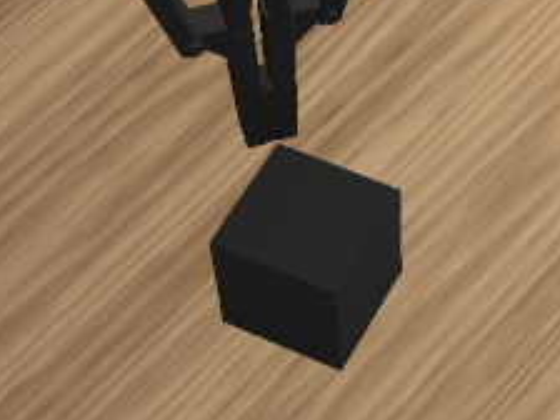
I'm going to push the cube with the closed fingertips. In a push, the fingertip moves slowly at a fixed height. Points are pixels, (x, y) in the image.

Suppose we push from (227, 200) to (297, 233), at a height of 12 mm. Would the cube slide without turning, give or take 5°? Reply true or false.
false

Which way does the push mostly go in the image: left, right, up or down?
right
